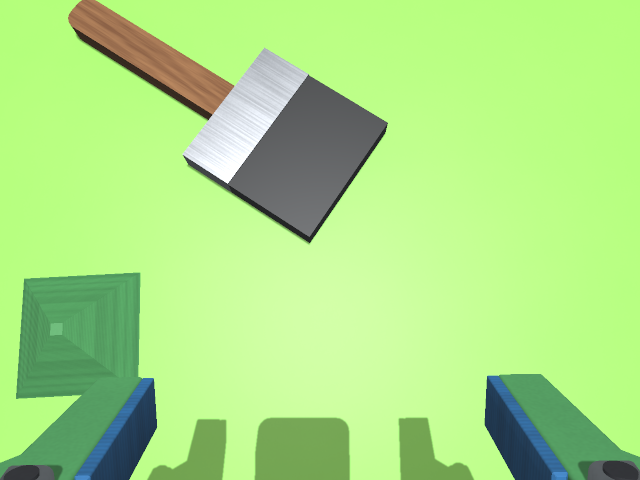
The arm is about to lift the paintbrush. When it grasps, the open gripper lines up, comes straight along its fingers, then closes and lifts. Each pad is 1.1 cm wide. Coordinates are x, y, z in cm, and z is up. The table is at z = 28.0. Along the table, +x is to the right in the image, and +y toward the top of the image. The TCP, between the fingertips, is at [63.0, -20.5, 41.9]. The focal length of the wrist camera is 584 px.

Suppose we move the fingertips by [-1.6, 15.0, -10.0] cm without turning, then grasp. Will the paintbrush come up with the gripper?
No
